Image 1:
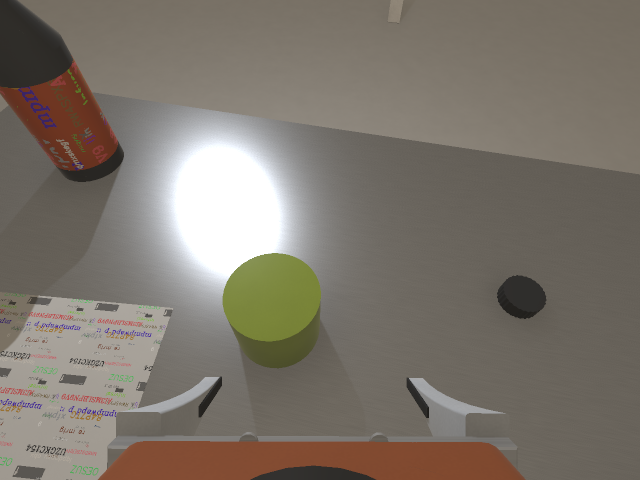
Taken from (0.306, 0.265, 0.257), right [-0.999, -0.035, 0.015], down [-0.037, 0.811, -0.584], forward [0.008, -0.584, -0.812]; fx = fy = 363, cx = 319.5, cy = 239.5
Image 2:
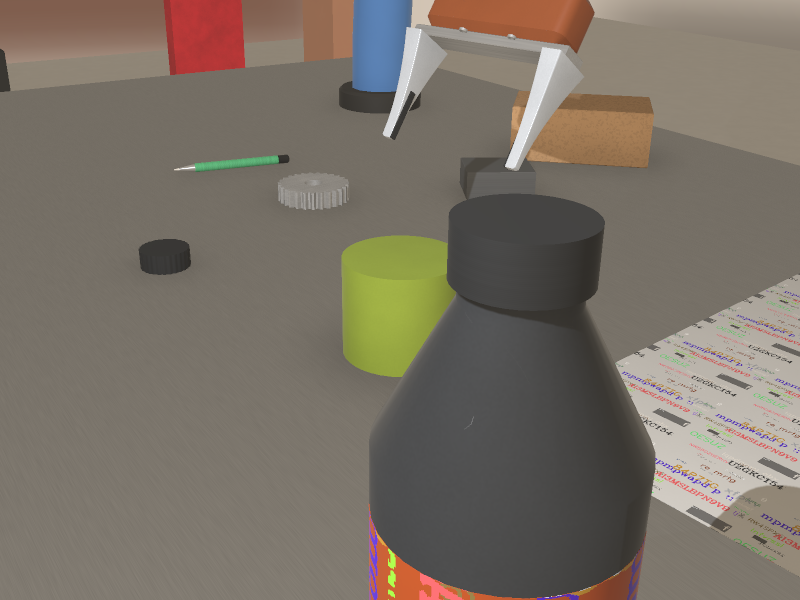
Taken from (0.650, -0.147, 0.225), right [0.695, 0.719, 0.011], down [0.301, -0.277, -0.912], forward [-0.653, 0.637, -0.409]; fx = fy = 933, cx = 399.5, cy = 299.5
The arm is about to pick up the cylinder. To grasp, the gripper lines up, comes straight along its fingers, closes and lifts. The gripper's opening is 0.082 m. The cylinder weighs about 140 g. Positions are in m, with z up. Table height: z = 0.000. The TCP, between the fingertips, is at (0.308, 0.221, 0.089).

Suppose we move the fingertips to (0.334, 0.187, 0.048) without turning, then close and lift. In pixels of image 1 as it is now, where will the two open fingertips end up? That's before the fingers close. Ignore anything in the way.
(203, 337) and (341, 338)

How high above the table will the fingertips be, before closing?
0.048 m

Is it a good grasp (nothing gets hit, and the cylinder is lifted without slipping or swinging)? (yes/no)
no
